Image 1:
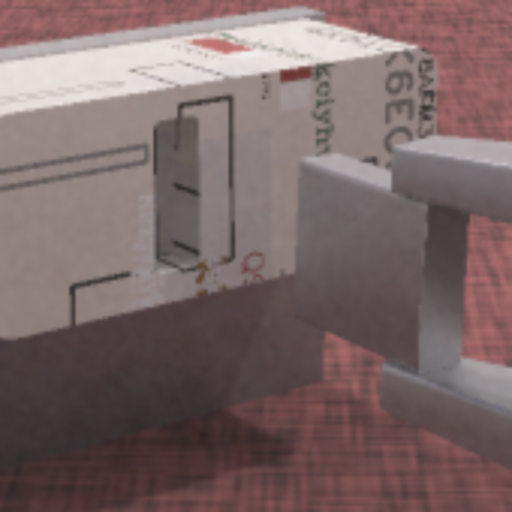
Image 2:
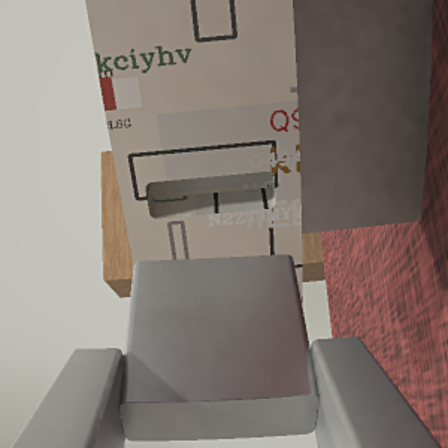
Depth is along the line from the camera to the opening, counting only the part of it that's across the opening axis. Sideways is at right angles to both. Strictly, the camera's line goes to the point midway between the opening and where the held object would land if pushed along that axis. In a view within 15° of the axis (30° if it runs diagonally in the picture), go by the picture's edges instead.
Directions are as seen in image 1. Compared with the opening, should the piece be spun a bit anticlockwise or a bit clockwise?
anticlockwise

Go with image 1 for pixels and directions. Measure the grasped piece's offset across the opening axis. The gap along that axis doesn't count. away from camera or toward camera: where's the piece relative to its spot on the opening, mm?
away from camera, 4.1 mm

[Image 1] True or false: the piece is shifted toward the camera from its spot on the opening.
False

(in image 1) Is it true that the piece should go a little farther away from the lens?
No

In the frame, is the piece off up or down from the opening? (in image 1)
up

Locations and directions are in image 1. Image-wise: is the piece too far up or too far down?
Too far up
